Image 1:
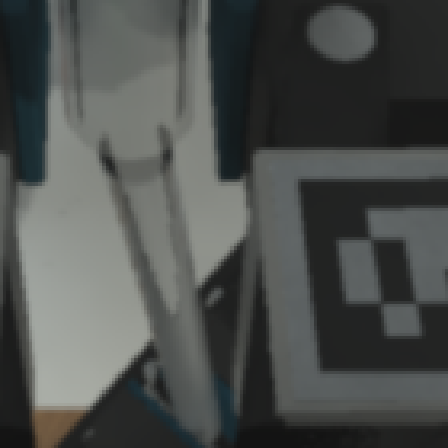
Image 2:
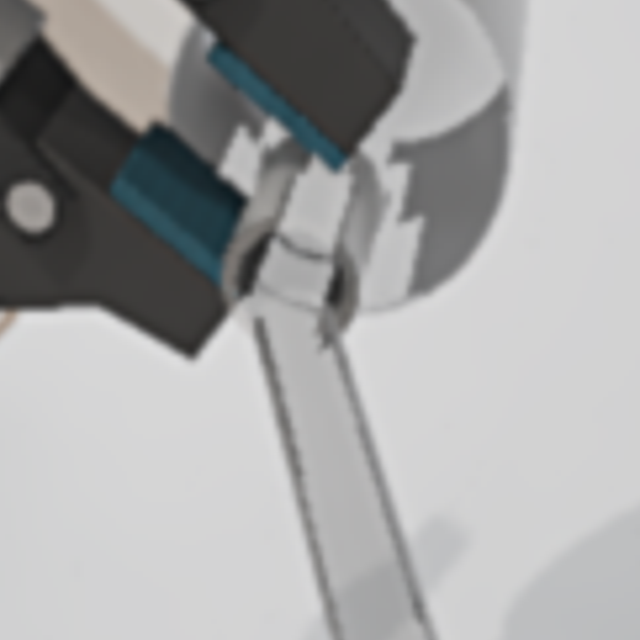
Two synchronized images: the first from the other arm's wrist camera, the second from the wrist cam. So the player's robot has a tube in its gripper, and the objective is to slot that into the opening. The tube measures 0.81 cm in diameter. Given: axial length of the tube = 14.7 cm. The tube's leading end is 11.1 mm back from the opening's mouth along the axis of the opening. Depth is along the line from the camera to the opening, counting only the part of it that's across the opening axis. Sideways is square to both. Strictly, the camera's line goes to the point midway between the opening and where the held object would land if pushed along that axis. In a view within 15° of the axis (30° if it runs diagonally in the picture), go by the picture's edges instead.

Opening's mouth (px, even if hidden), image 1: x=130, y=101
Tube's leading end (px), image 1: x=135, y=149
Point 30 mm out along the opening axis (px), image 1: x=132, y=252
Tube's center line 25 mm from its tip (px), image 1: x=153, y=223
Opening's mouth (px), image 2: x=291, y=286
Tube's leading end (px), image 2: x=295, y=331
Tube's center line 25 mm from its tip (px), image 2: x=329, y=449
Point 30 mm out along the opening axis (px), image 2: x=255, y=396
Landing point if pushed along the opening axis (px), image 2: x=307, y=293
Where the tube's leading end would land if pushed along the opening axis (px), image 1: x=135, y=88
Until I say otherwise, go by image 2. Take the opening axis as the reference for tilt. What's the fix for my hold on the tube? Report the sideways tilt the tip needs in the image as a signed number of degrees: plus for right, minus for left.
13°
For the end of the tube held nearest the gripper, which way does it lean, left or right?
right
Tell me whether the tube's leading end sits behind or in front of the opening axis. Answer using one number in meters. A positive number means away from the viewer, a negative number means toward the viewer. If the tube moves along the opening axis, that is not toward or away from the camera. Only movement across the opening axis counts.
0.000
